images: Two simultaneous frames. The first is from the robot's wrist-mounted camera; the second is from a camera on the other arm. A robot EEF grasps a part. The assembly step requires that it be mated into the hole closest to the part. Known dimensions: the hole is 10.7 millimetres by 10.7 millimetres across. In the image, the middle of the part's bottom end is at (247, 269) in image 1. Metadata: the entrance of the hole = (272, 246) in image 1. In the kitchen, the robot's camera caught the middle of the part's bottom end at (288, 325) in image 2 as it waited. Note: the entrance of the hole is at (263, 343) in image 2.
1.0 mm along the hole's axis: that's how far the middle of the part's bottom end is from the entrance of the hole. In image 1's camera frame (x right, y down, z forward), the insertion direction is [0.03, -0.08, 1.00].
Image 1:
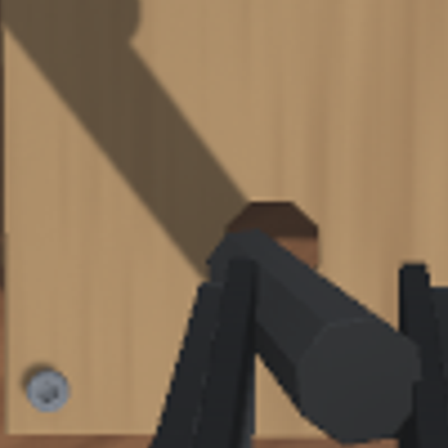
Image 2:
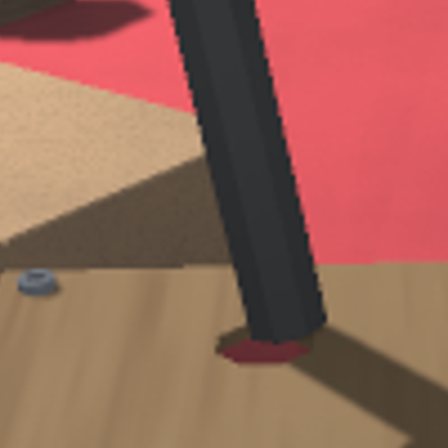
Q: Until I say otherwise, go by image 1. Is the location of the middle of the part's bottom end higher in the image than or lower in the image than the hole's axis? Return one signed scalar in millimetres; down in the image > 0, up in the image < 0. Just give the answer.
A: 2.8
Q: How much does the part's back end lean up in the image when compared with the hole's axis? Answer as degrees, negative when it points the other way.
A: 0
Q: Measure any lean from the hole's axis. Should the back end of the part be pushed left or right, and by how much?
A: Left, 10°
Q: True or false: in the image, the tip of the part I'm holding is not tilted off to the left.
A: False
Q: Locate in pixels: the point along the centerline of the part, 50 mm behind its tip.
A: (315, 336)
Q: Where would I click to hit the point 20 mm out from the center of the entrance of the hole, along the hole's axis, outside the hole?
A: (264, 263)
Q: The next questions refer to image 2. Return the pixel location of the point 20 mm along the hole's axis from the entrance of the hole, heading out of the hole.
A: (256, 185)
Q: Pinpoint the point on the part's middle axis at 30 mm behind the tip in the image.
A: (231, 89)
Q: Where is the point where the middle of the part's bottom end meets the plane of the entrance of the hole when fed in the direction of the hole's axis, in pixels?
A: (288, 333)
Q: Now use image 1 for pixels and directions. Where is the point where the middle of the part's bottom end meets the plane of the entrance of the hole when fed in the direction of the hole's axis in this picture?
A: (248, 269)
